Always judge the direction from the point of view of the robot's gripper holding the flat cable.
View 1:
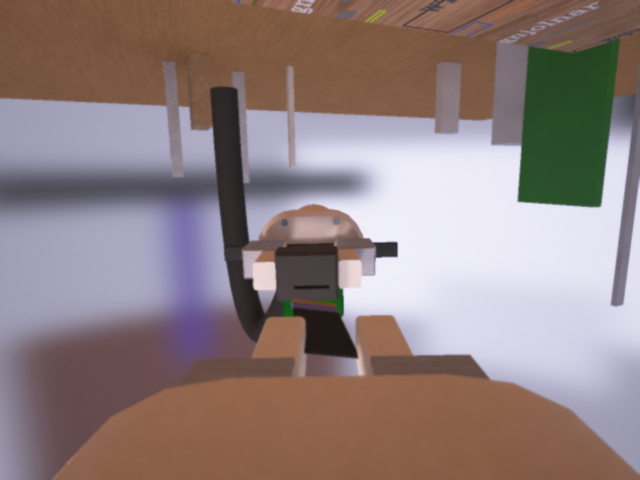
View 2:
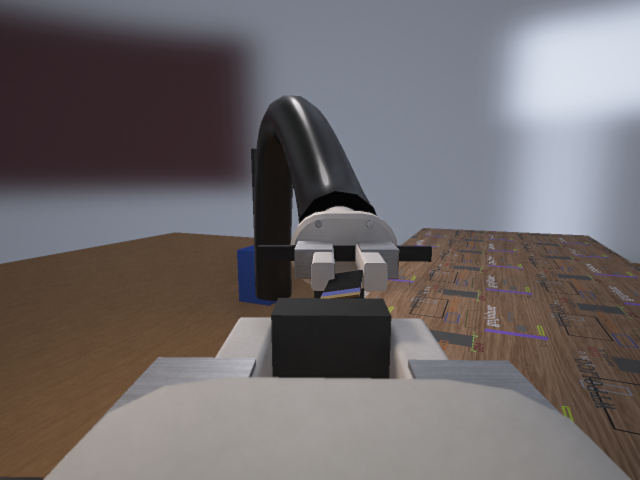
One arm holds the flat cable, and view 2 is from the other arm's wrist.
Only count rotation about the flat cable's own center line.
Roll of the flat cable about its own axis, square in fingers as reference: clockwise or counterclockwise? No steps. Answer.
clockwise
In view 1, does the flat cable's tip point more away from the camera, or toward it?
away
